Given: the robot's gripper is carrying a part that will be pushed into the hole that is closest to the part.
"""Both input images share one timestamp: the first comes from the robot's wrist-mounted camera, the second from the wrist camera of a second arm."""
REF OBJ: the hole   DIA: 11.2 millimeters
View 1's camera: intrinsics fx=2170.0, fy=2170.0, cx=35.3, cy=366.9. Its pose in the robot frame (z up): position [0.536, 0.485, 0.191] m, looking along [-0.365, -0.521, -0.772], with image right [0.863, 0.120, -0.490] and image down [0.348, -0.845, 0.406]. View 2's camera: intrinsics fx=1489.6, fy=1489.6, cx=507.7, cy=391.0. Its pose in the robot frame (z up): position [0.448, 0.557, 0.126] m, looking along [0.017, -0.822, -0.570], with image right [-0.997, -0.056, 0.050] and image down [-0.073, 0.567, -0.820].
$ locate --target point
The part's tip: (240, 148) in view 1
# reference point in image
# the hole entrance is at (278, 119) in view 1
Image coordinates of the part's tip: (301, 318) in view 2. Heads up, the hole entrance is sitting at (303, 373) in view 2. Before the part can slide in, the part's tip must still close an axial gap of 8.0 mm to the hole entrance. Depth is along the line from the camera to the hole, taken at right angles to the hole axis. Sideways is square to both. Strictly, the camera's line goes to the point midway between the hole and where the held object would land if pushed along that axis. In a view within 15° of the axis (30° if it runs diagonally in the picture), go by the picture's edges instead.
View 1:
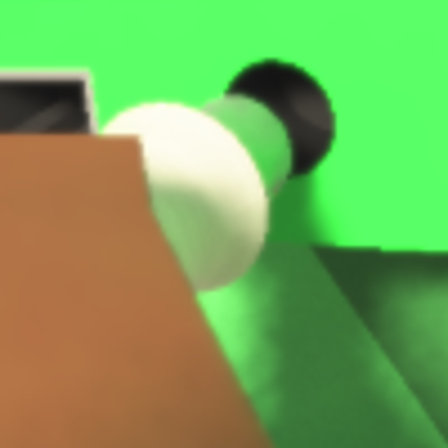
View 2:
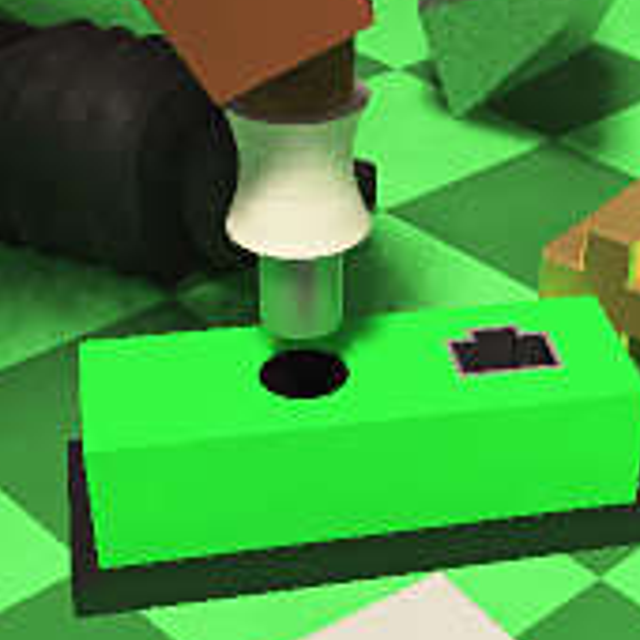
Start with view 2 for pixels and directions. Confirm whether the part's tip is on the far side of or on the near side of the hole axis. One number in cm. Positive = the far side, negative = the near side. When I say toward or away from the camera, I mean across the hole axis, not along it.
0.0
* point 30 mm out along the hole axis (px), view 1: (124, 240)
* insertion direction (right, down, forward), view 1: [0.49, -0.41, 0.77]
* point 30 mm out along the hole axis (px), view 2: (296, 151)
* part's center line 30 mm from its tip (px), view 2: (294, 84)
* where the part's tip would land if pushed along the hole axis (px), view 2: (303, 373)
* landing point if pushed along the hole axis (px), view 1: (278, 119)
